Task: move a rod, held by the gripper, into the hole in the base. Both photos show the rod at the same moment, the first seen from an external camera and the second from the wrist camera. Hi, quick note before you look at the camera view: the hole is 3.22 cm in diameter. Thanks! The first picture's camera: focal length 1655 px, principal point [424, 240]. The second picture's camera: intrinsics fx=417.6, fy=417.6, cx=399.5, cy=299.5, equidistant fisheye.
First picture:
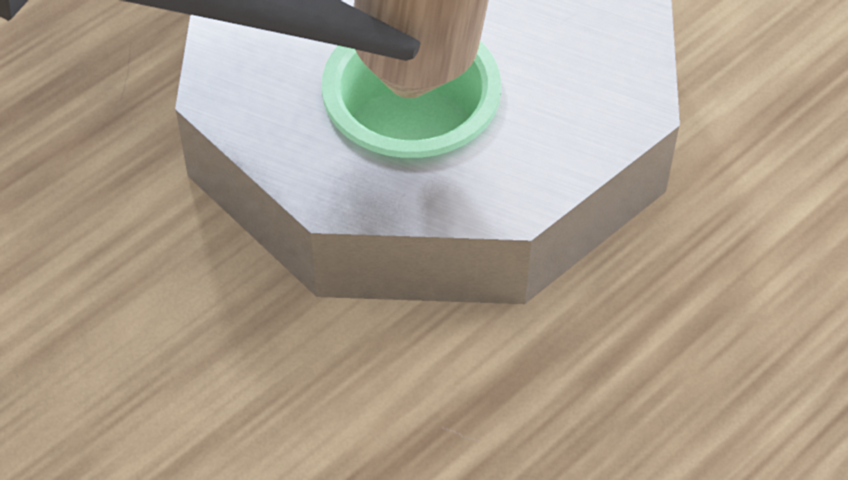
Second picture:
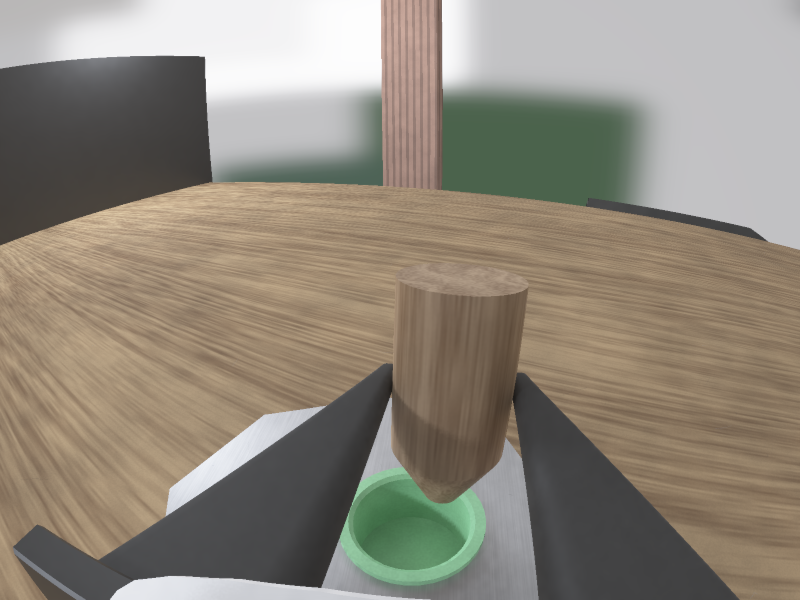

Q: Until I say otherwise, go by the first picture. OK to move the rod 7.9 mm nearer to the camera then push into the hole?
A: No. That move goes the wrong way. Tilt the rod's top 6 degrees to the left and 4 degrees further from the camera, pivoting on its lower end. Move the rod 7.9 mm further from the camera. Then guide it straight in.
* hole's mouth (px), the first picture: [411, 81]
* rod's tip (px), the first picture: [408, 81]
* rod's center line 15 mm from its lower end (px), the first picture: [414, 38]
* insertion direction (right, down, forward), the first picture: [-0.01, 0.58, 0.81]
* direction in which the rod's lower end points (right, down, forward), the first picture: [-0.10, 0.52, 0.85]
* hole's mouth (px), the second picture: [411, 518]
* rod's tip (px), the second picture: [441, 492]
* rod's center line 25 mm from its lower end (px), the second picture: [450, 413]
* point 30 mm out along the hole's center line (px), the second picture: [413, 440]
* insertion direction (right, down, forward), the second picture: [0.01, 0.92, 0.40]
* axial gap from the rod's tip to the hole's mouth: 9.1 mm
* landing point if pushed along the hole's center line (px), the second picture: [439, 512]
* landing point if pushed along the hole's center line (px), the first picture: [408, 108]

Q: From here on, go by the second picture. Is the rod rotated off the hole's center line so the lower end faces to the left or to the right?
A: left

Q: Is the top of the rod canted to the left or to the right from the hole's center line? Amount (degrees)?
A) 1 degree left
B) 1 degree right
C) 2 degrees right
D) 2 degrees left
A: C
